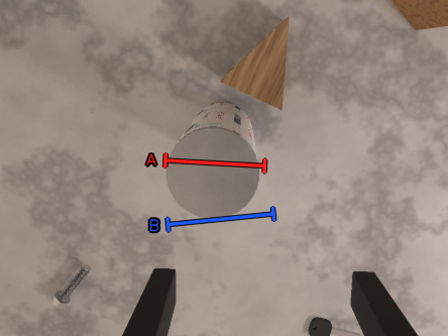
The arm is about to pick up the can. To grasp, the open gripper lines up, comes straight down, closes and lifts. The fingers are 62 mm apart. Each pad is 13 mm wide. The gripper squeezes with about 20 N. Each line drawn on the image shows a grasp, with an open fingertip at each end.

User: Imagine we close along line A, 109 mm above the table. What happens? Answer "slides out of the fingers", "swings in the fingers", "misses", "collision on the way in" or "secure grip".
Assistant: secure grip
